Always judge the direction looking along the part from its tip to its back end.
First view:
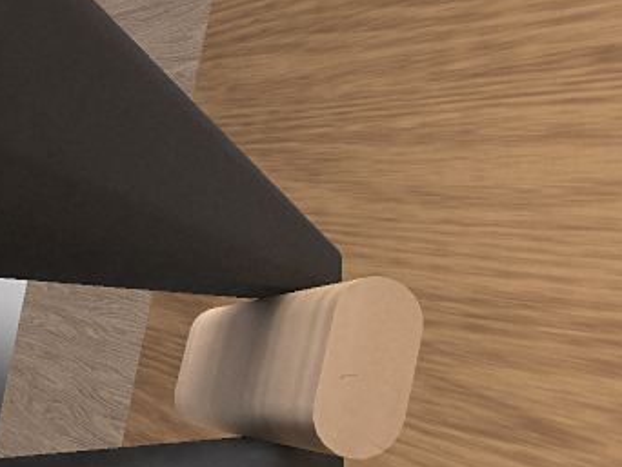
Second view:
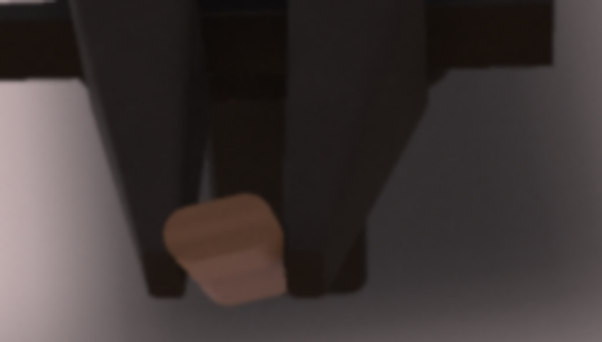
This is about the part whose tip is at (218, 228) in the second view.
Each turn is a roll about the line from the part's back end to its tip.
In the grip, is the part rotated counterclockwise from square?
yes

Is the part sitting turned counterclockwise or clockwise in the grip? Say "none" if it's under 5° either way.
counterclockwise

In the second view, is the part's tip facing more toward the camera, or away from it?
toward
